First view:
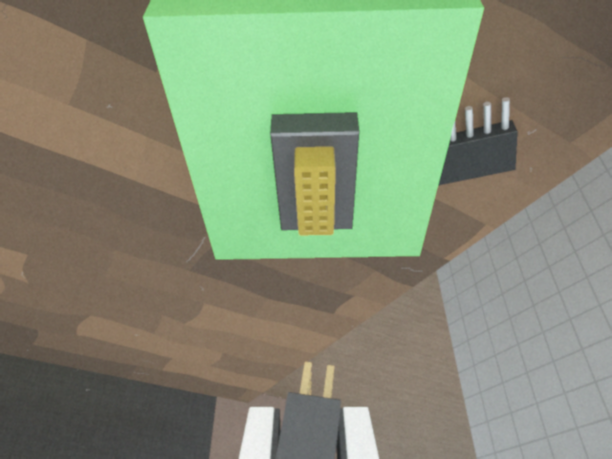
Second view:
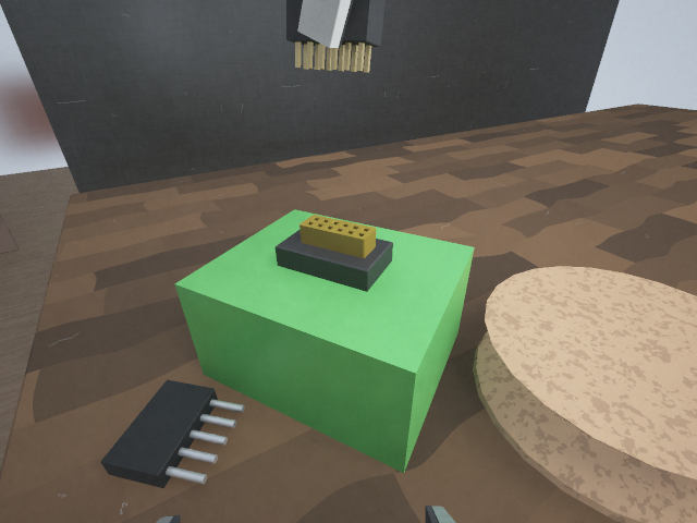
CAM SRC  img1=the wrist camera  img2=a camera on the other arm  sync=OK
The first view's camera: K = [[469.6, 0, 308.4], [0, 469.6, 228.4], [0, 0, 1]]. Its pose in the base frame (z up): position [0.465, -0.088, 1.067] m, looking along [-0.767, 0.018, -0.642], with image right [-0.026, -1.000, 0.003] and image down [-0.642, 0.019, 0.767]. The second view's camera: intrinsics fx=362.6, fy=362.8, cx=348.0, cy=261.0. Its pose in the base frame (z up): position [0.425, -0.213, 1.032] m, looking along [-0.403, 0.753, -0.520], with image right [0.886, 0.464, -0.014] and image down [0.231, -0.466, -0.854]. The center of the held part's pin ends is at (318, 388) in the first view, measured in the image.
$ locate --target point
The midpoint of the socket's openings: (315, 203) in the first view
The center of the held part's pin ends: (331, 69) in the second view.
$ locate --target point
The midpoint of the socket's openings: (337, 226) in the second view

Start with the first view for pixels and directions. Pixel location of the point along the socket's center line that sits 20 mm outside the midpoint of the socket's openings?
(316, 252)
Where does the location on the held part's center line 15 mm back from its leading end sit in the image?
(309, 452)
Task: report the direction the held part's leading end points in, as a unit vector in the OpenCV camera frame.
[0.15, -0.74, 0.65]
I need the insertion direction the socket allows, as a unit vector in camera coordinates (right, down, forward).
[0.00, -0.77, 0.64]
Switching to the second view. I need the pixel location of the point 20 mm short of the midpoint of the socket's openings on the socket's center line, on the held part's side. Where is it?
(335, 182)
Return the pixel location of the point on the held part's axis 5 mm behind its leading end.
(332, 53)
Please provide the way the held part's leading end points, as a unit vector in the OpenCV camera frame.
[-0.08, 0.91, 0.41]
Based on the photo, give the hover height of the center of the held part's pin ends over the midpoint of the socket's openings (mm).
61 mm
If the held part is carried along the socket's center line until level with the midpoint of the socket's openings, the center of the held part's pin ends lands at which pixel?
(336, 226)
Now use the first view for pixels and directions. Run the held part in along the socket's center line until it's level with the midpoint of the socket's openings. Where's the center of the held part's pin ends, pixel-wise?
(315, 204)
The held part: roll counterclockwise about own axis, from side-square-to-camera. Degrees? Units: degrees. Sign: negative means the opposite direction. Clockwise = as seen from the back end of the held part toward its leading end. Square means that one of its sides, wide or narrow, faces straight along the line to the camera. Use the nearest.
+2
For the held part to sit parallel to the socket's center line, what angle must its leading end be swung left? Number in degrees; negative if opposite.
+9
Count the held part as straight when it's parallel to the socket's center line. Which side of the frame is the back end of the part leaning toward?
Left
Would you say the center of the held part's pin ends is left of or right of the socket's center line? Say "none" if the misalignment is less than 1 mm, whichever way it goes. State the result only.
none
